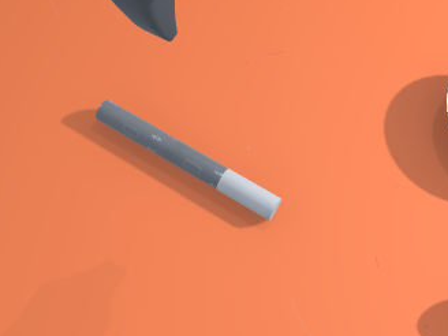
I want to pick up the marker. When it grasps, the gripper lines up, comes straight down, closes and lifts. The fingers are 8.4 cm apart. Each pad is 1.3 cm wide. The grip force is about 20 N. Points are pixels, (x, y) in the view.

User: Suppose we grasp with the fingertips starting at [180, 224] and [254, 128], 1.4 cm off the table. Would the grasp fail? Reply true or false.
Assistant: true
